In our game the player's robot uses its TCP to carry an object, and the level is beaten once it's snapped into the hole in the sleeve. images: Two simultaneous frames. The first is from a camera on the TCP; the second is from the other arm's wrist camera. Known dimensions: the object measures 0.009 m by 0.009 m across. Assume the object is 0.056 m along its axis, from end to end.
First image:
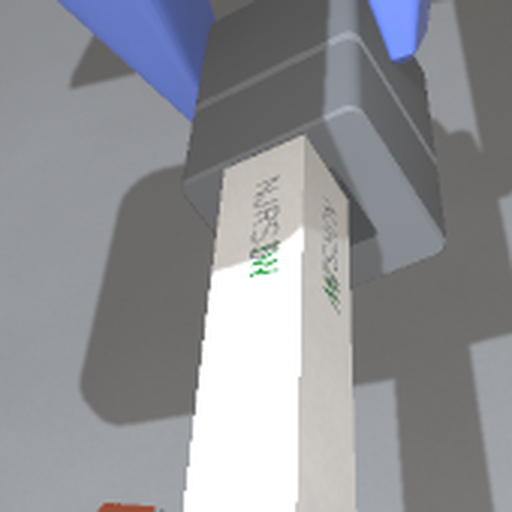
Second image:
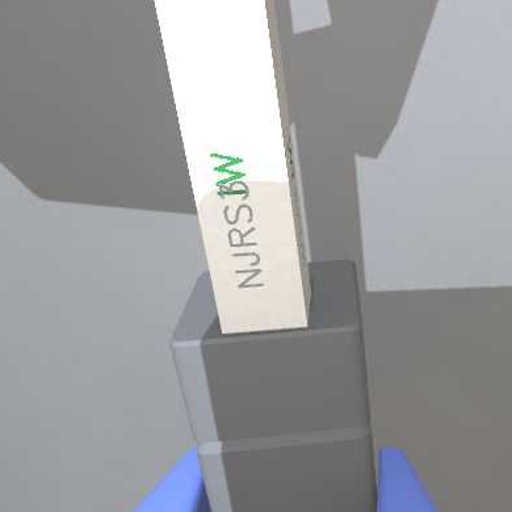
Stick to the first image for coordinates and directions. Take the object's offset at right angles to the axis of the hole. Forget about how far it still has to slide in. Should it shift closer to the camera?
No
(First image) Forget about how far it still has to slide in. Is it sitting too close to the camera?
Yes
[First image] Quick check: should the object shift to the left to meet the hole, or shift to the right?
It should shift to the right.
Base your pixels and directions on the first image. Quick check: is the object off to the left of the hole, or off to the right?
It's off to the left.
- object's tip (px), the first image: [286, 183]
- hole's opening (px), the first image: [314, 219]
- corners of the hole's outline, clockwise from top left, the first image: [247, 203], [333, 166], [379, 234], [296, 268]
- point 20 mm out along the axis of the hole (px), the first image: [311, 361]
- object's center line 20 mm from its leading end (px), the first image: [280, 324]
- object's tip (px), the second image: [269, 313]
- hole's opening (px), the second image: [272, 295]
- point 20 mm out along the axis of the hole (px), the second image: [245, 122]
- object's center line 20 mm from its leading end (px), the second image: [239, 129]
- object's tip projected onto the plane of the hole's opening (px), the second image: [269, 315]
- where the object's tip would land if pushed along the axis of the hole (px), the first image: [286, 181]
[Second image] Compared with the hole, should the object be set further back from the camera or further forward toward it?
Further back
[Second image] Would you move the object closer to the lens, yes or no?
No
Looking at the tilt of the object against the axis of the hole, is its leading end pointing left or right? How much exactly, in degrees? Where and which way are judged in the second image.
0°
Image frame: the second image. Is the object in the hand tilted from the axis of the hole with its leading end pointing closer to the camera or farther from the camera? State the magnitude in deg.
0°
